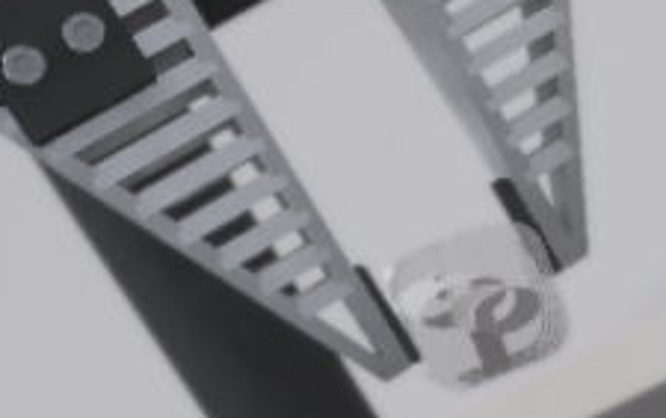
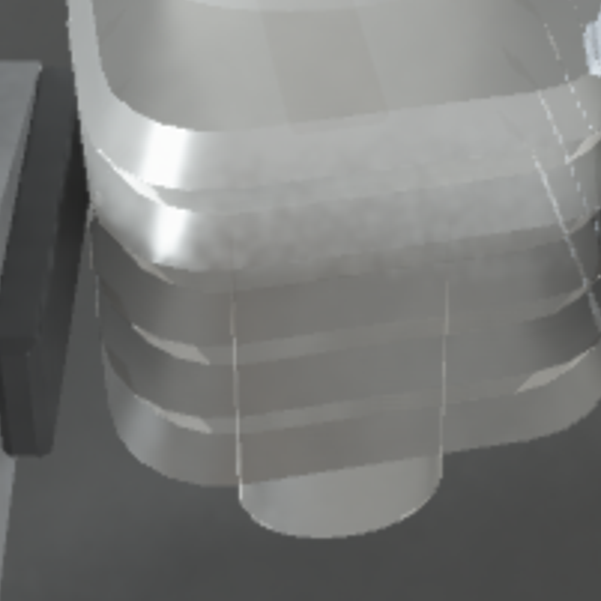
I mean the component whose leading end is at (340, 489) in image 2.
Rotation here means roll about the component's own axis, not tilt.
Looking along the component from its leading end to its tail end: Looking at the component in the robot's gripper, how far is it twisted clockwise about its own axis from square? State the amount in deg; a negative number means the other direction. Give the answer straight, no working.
11
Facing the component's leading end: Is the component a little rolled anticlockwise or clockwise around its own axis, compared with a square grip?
clockwise
